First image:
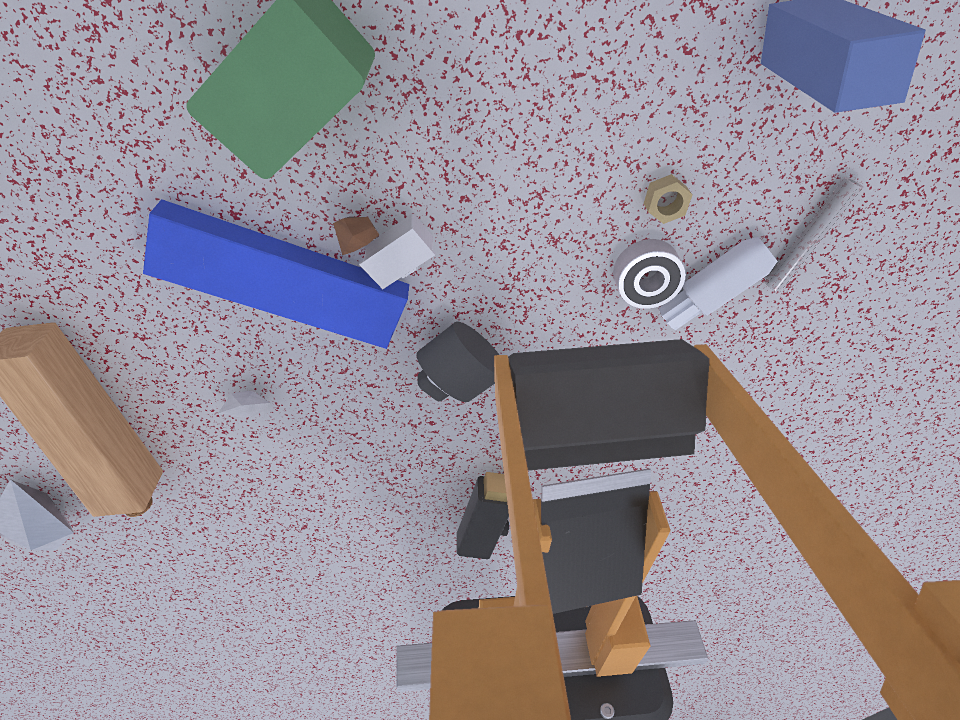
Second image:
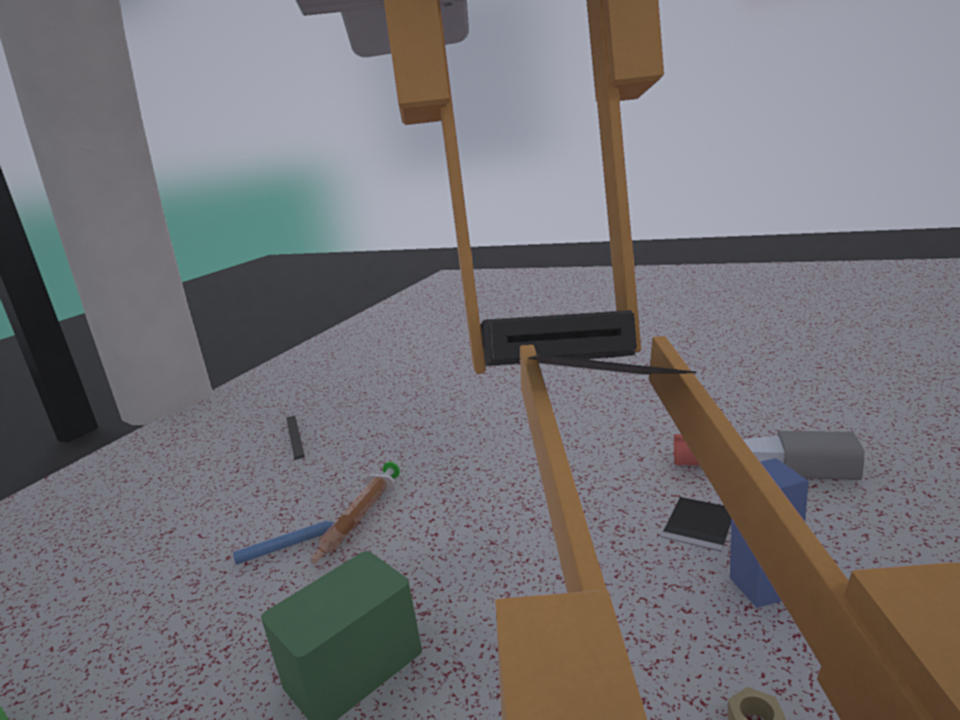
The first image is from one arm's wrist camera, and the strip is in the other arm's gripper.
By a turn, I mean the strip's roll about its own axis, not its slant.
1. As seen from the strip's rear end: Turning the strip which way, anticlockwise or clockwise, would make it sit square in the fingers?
anticlockwise
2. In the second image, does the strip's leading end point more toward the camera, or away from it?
away
